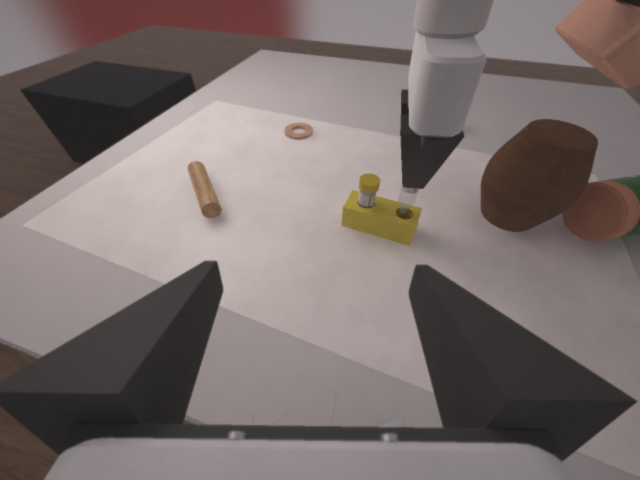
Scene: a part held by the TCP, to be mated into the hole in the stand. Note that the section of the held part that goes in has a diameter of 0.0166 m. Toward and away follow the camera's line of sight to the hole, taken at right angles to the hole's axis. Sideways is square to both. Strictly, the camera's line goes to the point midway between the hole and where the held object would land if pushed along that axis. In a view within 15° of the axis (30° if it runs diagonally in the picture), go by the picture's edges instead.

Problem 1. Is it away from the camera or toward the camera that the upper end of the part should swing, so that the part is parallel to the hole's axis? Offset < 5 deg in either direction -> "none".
toward
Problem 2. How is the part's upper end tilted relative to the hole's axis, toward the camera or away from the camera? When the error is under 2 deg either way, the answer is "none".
away
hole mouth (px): [404, 213]
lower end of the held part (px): [403, 212]
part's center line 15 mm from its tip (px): [406, 199]
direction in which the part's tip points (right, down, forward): [-0.06, 0.79, 0.61]
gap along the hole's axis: 0.5 mm
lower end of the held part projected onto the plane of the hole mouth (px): [402, 212]
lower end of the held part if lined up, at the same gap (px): [404, 212]
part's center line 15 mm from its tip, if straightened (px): [406, 200]
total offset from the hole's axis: 1.7 mm
